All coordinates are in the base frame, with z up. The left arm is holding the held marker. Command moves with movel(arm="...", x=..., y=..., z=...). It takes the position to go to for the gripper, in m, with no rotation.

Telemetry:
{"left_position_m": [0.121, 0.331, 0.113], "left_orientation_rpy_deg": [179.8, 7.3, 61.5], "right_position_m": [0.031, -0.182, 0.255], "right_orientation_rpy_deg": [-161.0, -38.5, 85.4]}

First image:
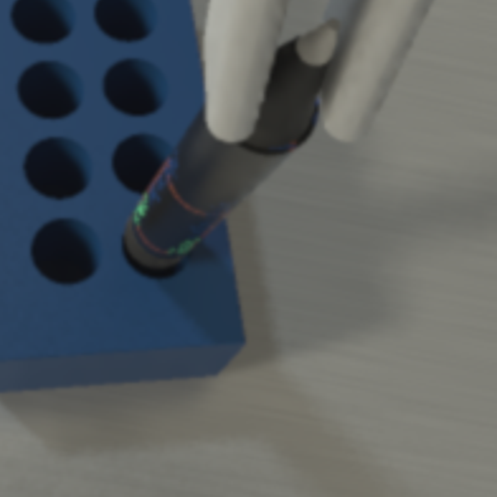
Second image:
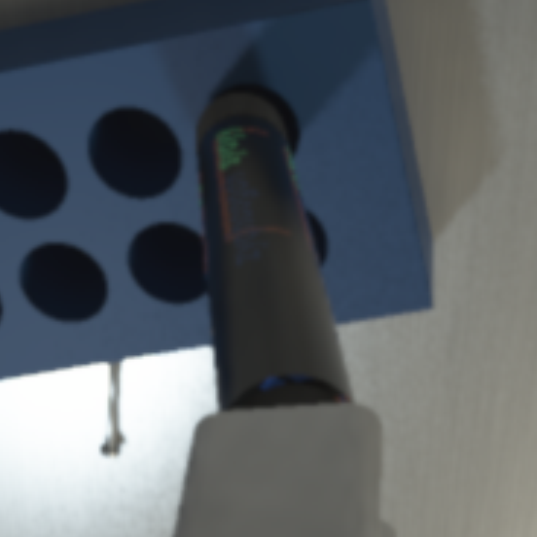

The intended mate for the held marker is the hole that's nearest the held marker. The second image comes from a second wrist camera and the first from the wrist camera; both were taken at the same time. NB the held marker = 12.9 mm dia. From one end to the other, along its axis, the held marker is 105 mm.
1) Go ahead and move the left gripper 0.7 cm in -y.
movel(arm="left", x=0.121, y=0.324, z=0.113)
